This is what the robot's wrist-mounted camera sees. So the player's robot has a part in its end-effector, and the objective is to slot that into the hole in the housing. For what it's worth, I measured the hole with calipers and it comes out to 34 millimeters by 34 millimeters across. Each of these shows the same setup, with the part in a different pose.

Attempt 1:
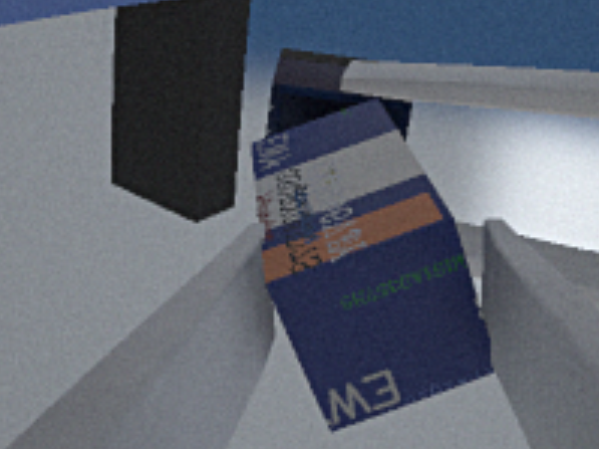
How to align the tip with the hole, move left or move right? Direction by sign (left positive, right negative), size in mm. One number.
0.4
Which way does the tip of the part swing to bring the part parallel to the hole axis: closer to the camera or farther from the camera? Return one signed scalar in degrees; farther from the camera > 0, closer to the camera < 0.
1
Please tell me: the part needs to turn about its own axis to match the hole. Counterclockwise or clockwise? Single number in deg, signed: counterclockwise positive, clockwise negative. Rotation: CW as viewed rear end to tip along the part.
-26
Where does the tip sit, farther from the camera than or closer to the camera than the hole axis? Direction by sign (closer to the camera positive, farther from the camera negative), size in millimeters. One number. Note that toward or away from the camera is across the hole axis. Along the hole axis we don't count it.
2.6
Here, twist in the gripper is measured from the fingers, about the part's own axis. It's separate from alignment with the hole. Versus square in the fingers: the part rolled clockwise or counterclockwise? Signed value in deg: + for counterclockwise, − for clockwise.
16
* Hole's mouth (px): (332, 159)
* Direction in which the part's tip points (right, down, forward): [-0.19, -0.36, 0.91]

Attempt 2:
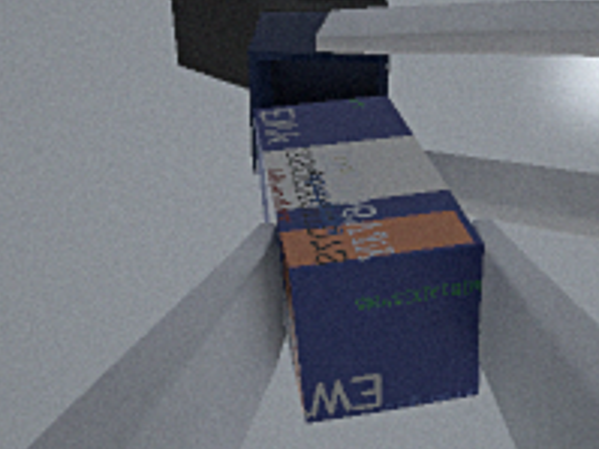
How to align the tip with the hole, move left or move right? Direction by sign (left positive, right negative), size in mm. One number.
3.2
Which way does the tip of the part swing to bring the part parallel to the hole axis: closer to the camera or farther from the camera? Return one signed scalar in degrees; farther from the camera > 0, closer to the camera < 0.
-6
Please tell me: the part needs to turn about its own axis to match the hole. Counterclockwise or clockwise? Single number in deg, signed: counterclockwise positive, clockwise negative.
-3
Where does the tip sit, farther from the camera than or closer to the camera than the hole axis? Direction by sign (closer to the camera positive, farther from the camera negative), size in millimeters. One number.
2.0
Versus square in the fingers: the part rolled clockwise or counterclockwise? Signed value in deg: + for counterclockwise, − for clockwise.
0
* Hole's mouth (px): (318, 117)
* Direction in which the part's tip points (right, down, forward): [-0.23, -0.43, 0.87]

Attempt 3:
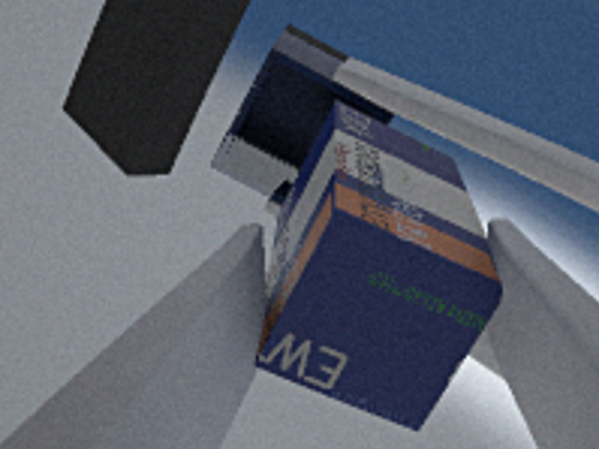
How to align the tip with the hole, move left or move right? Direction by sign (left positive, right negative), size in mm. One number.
18.8
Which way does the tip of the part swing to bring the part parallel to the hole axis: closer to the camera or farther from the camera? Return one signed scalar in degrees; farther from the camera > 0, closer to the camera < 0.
0
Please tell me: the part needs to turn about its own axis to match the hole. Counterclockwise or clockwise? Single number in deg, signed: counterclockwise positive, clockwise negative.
-2
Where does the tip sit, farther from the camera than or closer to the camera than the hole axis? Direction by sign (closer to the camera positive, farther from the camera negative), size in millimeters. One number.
-2.0
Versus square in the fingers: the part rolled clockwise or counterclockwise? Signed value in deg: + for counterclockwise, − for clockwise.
-29
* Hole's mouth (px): (300, 141)
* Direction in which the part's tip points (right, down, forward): [-0.07, -0.34, 0.94]
